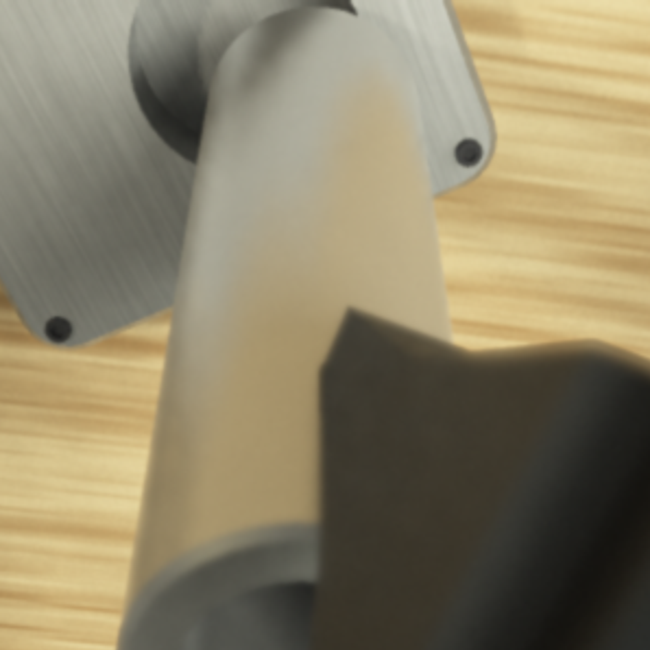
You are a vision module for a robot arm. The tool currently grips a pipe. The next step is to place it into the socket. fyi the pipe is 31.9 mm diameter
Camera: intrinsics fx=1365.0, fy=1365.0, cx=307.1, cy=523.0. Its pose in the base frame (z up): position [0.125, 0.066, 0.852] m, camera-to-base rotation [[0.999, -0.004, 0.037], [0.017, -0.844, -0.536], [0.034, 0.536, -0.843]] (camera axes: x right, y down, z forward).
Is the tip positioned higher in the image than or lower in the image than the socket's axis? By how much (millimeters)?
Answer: 6.8 mm lower
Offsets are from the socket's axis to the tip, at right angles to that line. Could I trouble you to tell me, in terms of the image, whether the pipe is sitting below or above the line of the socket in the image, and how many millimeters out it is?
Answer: Below, 6.8 mm
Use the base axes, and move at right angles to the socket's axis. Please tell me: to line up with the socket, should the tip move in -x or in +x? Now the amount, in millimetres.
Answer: 10.0 mm -x
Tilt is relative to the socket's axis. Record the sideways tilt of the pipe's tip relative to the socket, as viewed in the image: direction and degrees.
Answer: Right, 2°
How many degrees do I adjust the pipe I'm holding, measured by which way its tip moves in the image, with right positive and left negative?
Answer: -2°
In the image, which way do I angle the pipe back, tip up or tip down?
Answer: Tip down
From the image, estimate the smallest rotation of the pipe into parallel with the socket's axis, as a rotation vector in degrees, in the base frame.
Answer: [-6, 2, 0]
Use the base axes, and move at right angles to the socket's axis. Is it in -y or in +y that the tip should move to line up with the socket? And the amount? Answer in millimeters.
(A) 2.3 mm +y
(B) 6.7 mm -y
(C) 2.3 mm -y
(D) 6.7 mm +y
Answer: D
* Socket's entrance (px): (246, 61)
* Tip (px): (313, 114)
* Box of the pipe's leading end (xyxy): [207, 6, 418, 211]
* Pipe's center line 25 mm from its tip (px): (312, 185)
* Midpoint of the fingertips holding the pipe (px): (307, 538)
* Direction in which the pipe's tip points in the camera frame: [0.01, -0.63, 0.78]
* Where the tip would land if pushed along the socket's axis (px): (312, 106)
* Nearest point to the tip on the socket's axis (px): (246, 68)
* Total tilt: 7°
